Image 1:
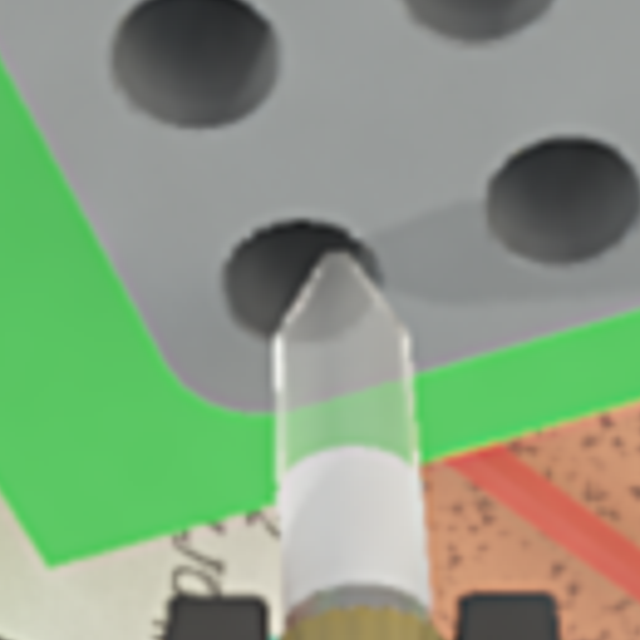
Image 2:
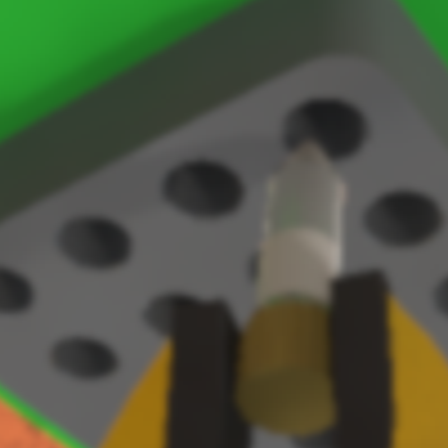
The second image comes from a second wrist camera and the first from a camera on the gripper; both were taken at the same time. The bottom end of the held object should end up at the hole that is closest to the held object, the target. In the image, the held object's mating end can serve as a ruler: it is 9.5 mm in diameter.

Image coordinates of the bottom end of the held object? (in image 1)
(337, 264)
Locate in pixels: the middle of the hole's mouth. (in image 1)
(301, 285)
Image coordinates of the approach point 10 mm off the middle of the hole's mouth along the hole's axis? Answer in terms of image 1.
(303, 371)
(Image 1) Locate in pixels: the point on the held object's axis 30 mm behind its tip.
(355, 586)
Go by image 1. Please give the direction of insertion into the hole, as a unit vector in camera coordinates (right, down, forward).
[-0.05, -0.65, 0.76]
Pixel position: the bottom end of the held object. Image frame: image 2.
(309, 148)
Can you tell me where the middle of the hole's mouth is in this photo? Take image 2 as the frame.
(324, 132)
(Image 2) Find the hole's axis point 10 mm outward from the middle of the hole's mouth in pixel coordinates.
(324, 184)
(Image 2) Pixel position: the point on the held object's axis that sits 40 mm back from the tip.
(292, 364)
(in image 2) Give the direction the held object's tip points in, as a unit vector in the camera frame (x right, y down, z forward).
[0.04, -0.62, 0.79]
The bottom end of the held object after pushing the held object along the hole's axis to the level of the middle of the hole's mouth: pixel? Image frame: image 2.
(309, 147)
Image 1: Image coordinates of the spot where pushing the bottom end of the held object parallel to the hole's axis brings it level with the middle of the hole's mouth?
(337, 261)
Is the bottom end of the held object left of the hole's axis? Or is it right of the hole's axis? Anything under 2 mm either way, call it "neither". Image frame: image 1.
right
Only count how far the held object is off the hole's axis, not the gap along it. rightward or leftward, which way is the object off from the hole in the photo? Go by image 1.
rightward
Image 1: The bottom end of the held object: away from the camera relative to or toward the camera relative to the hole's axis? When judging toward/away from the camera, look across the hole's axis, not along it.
toward
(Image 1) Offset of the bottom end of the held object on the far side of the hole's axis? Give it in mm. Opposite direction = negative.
-2.1
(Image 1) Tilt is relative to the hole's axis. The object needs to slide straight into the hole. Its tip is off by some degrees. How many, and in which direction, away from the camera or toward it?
6 degrees, toward the camera.
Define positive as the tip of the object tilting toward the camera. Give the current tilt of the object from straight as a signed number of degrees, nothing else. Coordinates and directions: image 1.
6
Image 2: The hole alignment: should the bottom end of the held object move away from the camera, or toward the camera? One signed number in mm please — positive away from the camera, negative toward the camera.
-2.7
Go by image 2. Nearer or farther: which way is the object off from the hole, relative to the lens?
Farther
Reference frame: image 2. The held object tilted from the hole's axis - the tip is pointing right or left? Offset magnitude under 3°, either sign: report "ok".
ok
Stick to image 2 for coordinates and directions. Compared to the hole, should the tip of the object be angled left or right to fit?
Left.
